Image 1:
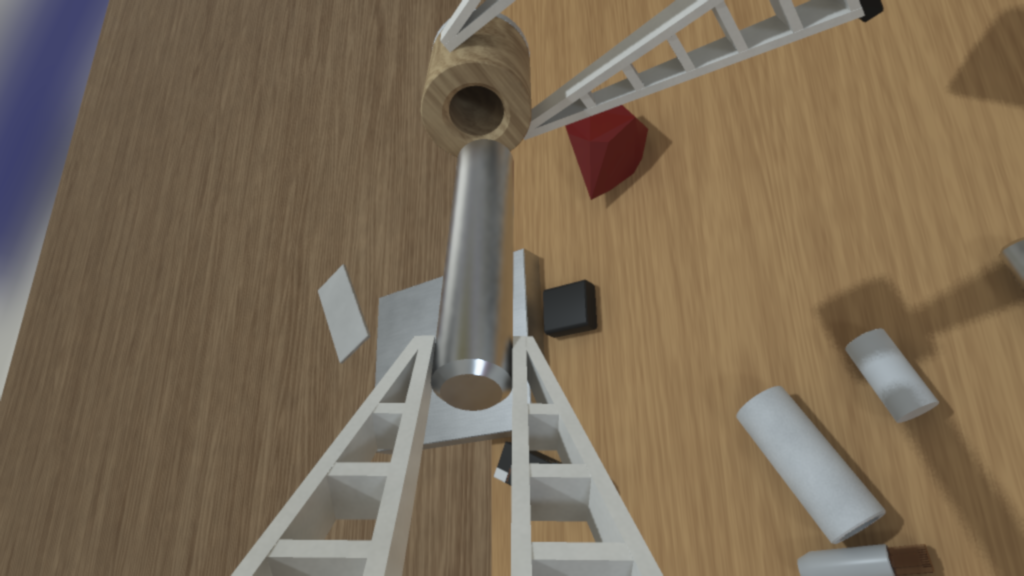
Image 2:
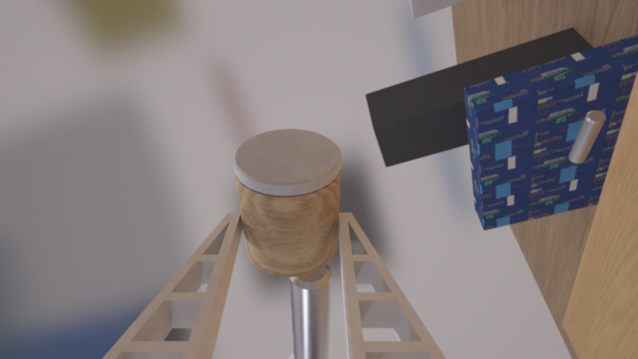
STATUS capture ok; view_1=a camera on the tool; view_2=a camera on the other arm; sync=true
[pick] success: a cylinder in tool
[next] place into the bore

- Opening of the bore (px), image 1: [476, 114]
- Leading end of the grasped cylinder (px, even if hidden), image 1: [485, 160]
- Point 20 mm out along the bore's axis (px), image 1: [472, 152]
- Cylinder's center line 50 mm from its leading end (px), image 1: [478, 282]
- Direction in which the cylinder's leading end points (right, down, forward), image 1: [0.01, -0.71, 0.70]
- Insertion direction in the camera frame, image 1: [0.01, -0.71, 0.70]
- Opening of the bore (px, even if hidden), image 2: [291, 242]
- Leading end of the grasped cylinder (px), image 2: [310, 269]
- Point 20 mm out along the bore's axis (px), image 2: [293, 280]
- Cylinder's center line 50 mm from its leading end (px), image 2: [311, 345]
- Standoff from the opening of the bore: 15.0 mm
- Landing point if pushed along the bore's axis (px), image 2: [310, 240]
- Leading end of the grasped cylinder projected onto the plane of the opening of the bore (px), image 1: [487, 132]

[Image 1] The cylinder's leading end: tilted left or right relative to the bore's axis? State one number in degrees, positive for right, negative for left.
0

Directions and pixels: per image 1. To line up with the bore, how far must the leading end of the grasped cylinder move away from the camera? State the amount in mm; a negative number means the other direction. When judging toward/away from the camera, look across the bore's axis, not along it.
-5.5
